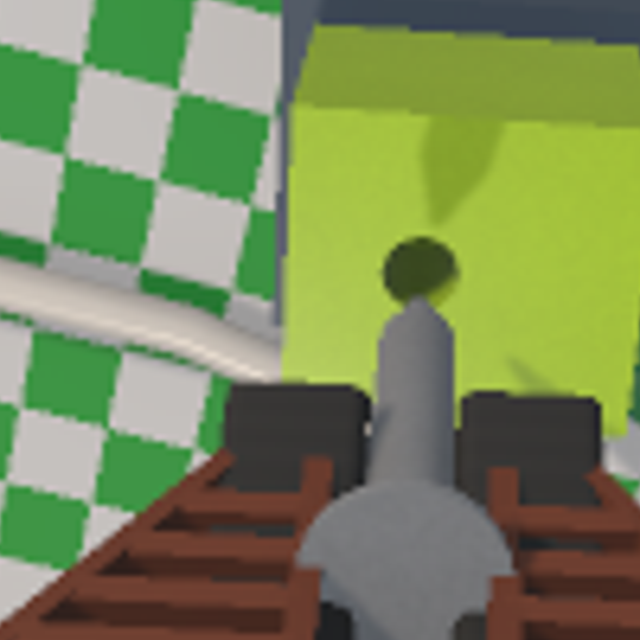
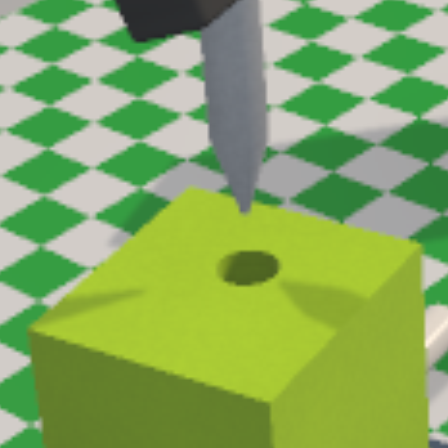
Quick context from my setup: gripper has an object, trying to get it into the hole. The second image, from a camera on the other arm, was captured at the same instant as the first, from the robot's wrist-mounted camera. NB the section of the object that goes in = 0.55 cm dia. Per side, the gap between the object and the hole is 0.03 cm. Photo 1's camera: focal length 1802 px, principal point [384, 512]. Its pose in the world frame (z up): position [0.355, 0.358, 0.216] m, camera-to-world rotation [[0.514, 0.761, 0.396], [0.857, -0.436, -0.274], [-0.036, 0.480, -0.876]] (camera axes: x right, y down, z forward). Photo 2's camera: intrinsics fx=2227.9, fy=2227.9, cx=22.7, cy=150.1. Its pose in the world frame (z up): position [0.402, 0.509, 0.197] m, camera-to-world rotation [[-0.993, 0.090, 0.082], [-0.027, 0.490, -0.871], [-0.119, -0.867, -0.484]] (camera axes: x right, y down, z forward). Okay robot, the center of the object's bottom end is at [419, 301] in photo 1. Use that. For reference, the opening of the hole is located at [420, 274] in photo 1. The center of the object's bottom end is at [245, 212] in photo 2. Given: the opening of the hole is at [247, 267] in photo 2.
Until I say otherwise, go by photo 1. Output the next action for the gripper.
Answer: It's lined up and straight, so slide it straight in.
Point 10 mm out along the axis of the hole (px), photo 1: [418, 323]
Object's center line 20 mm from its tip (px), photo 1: [413, 414]
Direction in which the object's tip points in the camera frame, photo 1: [0.04, -0.48, 0.88]
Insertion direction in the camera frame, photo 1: [0.04, -0.48, 0.88]
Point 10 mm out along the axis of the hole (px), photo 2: [240, 176]
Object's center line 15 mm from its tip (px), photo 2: [233, 70]
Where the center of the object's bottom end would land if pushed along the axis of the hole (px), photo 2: [249, 268]
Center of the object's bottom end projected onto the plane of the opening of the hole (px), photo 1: [421, 271]
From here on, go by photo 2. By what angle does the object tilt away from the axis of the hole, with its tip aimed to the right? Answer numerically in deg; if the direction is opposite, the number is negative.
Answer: 0
